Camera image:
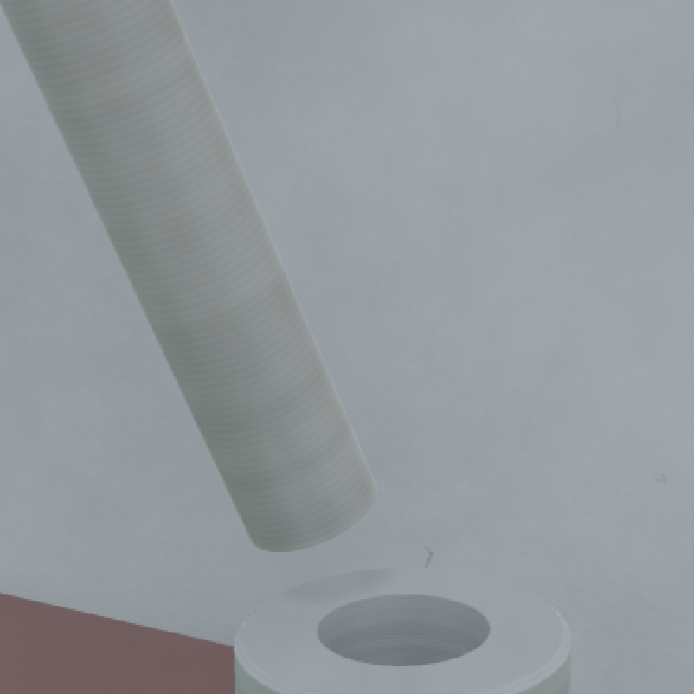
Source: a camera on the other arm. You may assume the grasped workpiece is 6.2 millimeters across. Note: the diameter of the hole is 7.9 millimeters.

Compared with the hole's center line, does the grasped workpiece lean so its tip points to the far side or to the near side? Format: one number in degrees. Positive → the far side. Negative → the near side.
10
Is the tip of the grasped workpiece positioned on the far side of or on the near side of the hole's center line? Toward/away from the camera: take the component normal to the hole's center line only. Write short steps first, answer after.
Tip at (313, 510), hole at (403, 628)
Gap along the axis ≈ 4.8 mm
Pushed straight in, it lands at (315, 608)
Its miss has a component of 22.9 px to the far side
Scale that way ≈ 8.85 px/mm
Offset = 22.9 / 8.85 = 2.6 mm
=> far side
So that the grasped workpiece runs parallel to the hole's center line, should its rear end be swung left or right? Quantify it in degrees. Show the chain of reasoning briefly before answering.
Tip at (313, 510)
20 mm back along its center line: (137, 115)
If it were straight, that would be at (302, 69)
The difference has a component of 161.1 px left
At about 24.2 px/mm, that's 161.1 / 24.2 = 6.7 mm
Its rear end leans asin(6.7 / 20) = 20° that way, so its tip points right
=> 20° right
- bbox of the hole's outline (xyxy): [317, 594, 489, 665]
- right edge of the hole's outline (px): (489, 626)
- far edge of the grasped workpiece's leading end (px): (310, 478)
